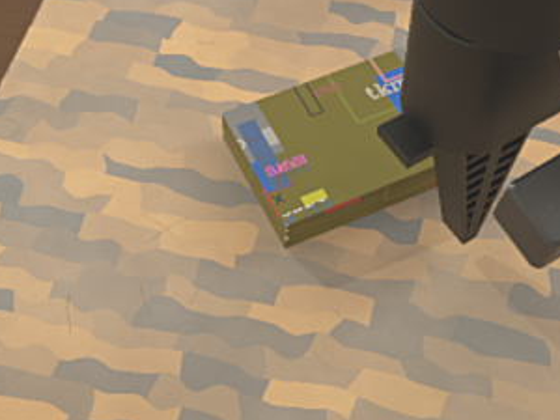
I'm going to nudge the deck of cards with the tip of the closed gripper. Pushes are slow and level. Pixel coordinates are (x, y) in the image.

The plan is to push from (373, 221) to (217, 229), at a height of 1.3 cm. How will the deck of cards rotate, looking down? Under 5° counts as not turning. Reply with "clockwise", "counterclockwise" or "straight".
clockwise
